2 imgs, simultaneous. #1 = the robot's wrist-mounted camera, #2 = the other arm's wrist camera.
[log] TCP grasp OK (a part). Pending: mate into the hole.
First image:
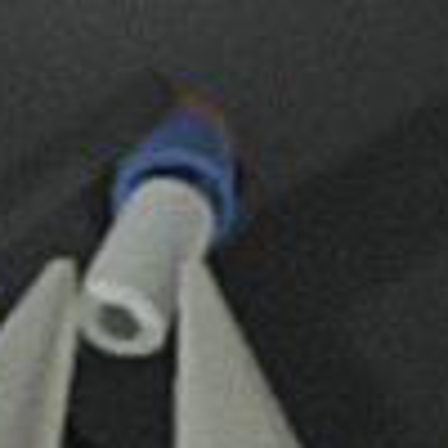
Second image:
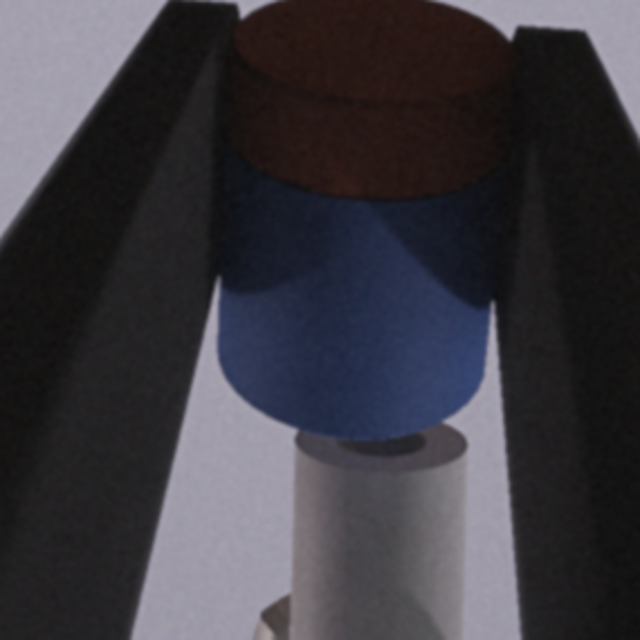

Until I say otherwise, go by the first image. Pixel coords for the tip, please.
[171, 214]

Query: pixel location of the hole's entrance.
[173, 206]

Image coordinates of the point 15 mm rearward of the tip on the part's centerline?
[141, 273]

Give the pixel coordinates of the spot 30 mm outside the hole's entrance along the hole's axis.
[169, 301]

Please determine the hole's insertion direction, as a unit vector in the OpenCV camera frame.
[-0.02, -0.29, 0.96]

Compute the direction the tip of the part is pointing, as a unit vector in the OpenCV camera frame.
[0.27, -0.44, 0.86]

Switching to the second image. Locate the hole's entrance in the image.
[351, 353]

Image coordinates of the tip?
[381, 440]

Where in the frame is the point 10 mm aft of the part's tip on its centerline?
[378, 561]

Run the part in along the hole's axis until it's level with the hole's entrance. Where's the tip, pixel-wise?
[389, 339]

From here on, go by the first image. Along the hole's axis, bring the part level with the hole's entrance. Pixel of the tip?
[172, 187]

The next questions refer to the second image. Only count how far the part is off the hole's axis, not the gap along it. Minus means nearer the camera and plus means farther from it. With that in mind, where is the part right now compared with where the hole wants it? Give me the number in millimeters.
+2.3 mm

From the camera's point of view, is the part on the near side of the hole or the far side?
The far side.

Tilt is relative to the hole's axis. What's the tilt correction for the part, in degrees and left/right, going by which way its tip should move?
3° right

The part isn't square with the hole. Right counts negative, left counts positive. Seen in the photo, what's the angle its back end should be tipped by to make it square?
3°

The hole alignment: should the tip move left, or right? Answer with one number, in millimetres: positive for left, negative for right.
2.9

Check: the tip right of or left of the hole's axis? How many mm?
2.9 mm right

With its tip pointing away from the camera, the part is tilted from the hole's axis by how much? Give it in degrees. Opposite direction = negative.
19

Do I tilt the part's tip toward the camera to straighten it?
Yes.

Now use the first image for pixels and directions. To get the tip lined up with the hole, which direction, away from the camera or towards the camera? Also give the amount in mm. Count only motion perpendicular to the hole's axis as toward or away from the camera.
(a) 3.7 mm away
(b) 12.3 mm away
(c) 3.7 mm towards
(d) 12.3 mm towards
a
